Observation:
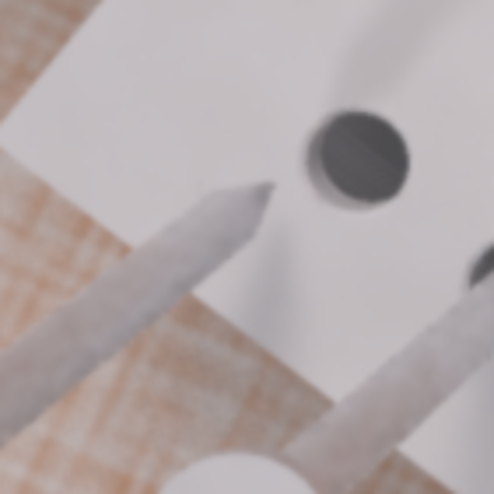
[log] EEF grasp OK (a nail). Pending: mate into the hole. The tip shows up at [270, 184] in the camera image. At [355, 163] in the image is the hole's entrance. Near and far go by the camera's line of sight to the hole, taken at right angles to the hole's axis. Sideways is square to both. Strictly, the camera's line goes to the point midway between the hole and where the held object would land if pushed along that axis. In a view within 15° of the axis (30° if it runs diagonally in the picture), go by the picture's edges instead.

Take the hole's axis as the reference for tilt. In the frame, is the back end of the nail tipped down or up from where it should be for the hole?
down
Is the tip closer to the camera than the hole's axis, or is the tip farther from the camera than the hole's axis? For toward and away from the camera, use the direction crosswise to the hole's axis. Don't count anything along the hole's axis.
farther
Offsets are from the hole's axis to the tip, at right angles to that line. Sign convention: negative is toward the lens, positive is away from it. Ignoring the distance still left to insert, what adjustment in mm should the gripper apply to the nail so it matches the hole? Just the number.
-3.5
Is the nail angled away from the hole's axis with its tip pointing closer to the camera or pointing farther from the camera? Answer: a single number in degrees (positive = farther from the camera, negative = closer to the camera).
-7
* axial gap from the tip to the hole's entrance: 3.2 mm
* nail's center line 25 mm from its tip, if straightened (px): [71, 299]
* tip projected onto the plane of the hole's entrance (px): [291, 172]
